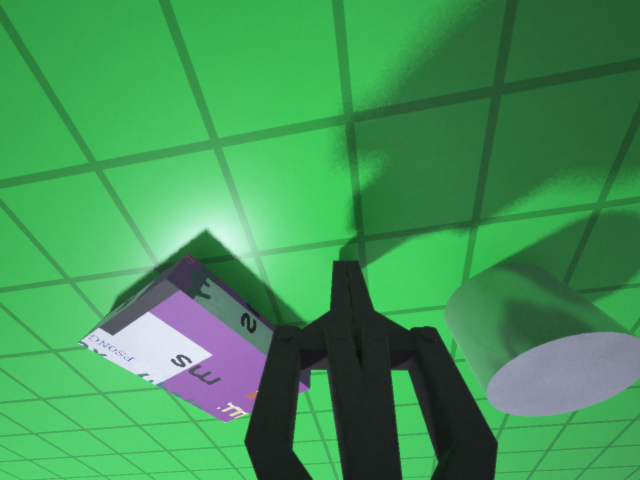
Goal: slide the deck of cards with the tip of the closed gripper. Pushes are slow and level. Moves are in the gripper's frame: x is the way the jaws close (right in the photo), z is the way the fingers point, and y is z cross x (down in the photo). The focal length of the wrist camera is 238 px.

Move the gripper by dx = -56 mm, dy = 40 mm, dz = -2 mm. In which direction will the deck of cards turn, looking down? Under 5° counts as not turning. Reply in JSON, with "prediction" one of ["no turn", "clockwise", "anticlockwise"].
{"prediction": "no turn"}

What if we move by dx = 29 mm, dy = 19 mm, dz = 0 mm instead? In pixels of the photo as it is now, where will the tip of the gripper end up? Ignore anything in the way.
[403, 300]
